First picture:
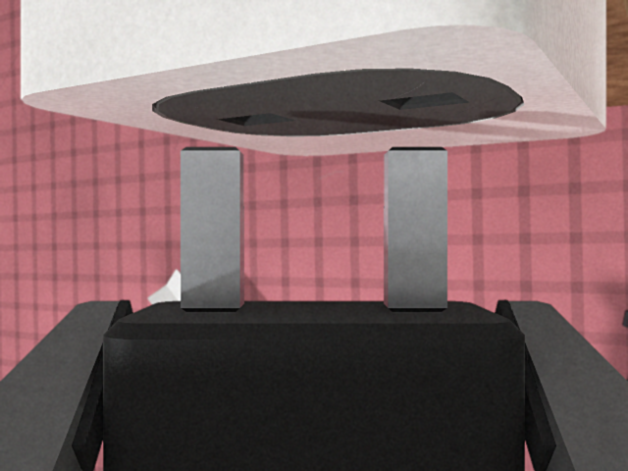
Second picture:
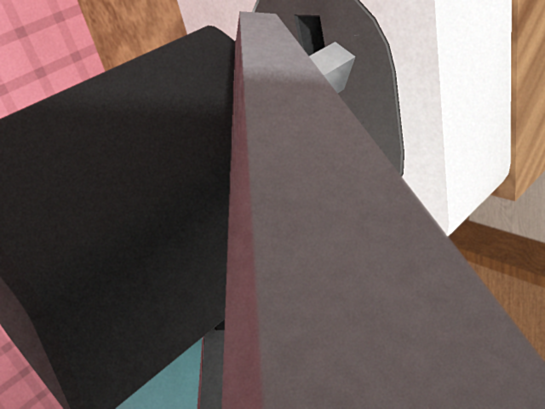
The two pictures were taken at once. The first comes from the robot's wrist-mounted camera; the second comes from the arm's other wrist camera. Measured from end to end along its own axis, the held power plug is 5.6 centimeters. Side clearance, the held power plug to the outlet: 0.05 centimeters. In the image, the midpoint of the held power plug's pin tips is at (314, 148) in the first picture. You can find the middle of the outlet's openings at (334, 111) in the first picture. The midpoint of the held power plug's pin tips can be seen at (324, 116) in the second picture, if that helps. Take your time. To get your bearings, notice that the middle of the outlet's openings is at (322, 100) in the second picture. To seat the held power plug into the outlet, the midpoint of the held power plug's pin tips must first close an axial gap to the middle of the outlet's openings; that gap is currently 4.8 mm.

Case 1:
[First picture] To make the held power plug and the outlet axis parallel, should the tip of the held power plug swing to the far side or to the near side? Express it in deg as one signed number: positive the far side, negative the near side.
0
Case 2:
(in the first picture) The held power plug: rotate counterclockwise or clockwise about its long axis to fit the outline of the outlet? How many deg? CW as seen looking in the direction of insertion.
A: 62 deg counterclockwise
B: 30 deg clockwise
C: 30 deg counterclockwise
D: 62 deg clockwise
C
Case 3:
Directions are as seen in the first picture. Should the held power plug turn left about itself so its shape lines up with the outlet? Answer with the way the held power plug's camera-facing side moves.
yes
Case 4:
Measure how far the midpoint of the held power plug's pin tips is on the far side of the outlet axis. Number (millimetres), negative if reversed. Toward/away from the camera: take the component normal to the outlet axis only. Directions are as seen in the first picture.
-4.2
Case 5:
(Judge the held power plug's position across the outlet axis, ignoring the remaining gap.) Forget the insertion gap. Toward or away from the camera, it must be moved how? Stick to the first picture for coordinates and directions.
Away from the camera
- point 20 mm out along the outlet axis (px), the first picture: (334, 284)
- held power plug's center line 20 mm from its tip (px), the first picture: (314, 331)
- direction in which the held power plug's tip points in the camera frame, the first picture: [0.00, -1.00, 0.00]
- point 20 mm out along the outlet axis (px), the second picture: (239, 151)
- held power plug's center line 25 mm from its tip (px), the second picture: (211, 190)
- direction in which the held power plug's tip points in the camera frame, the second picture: [0.70, -0.50, 0.51]
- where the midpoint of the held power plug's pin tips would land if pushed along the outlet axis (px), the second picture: (343, 104)
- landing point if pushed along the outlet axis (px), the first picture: (314, 104)
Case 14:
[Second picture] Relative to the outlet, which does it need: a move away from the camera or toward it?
away
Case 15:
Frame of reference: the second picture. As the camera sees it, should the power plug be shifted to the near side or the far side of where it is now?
the far side
